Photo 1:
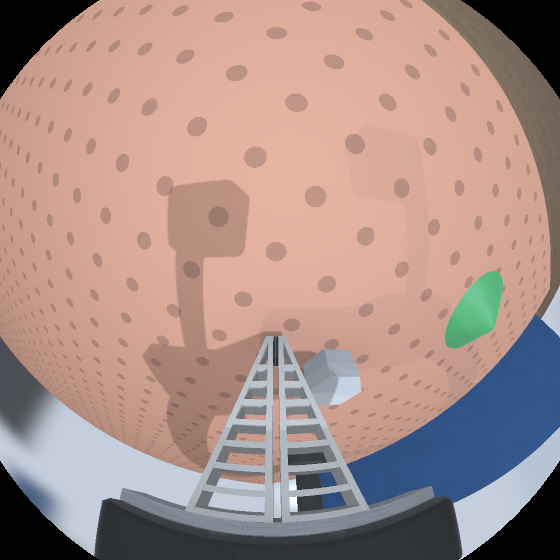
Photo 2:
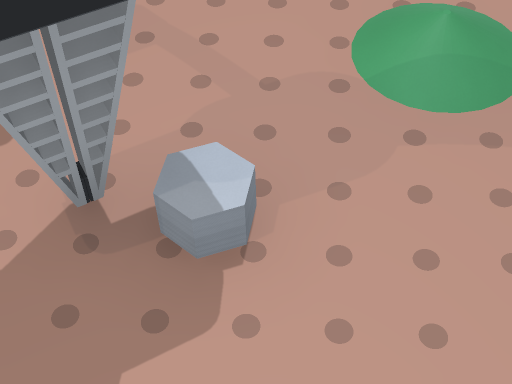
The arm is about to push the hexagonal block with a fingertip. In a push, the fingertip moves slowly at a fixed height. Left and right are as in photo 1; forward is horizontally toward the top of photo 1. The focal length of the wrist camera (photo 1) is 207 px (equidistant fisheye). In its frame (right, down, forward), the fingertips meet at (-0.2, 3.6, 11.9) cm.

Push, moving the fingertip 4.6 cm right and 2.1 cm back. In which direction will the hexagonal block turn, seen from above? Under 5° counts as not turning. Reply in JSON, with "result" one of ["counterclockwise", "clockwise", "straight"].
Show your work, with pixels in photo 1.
The push goes from (275, 341) to (344, 360).
In photo 1, it goes mostly right.
The center of mass is at (332, 378). Projected to the push's height, it's at (330, 371).
The push's line passes above the center of mass.
Pushing right, above the center of mass, turns it clockwise.
Answer: {"result": "clockwise"}

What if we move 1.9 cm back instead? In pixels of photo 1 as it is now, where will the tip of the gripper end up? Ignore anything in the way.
(276, 361)
